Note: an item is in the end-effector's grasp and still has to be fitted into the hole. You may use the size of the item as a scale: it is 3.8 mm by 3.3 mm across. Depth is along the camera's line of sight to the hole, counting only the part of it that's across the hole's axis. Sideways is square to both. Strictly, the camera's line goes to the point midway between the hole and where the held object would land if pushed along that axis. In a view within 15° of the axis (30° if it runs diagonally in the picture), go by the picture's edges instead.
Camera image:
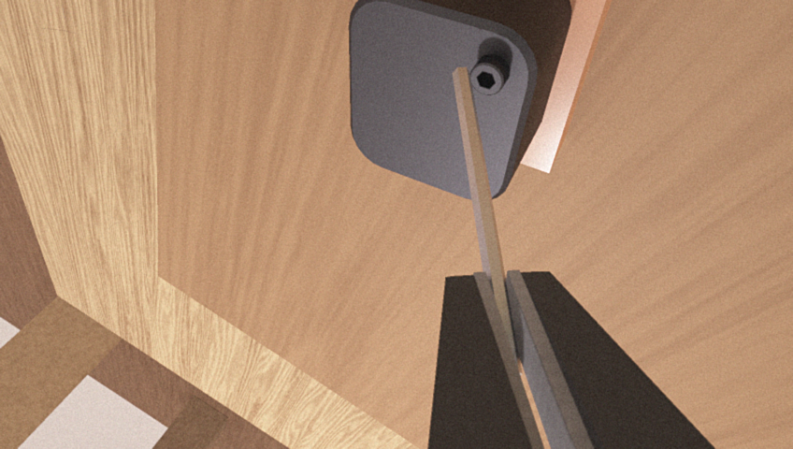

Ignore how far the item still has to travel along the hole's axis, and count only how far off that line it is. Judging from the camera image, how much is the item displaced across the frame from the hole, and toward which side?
5.4 mm toward the left

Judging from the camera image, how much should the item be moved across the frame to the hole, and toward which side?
5.4 mm toward the right

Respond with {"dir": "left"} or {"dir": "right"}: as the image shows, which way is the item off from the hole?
{"dir": "left"}

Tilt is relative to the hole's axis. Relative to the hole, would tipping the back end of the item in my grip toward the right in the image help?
No

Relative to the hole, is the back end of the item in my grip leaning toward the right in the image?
Yes

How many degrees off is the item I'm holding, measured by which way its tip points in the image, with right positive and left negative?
-33°
